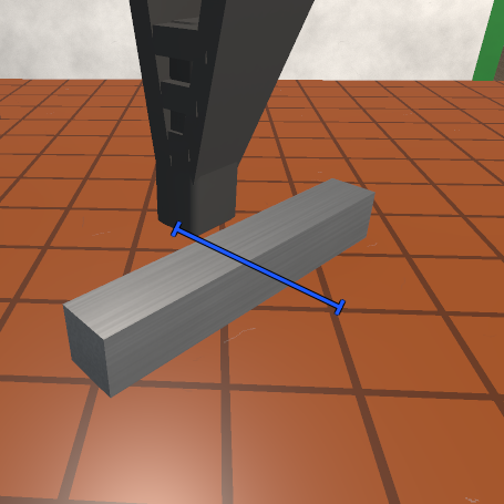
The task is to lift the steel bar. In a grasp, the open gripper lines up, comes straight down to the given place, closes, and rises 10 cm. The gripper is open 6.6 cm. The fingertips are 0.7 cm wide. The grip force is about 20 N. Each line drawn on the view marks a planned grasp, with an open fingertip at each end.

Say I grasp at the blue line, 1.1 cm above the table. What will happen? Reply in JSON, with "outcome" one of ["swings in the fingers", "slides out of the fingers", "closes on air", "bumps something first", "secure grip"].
{"outcome": "secure grip"}
